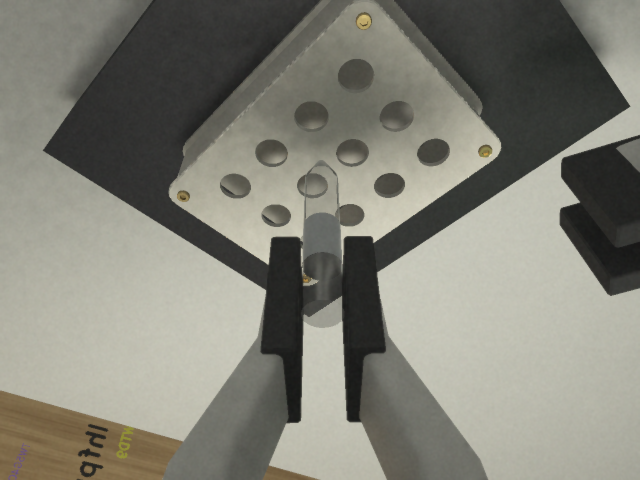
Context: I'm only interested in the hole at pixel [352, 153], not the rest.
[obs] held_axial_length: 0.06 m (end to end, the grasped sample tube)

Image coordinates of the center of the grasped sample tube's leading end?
x=321, y=163
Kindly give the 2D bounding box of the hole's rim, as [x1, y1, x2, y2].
[336, 139, 368, 166]
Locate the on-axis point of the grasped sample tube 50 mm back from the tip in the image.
x=322, y=281
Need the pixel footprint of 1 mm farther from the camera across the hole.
2.6
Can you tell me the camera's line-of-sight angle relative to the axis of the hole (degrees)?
33°
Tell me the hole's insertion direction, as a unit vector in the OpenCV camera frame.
[0.00, -0.67, 0.74]
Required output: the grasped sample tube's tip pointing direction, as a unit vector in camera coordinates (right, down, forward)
[0.00, -0.67, 0.74]
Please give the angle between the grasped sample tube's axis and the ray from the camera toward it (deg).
34°
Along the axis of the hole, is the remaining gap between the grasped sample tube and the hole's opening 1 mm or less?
No
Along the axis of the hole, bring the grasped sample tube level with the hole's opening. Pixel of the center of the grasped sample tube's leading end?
x=321, y=143
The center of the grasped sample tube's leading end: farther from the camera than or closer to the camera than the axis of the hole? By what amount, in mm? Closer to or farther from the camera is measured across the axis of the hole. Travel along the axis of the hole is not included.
Closer, 4.4 mm
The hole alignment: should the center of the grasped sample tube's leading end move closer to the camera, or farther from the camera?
Farther
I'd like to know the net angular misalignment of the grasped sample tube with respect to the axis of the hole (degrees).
0°
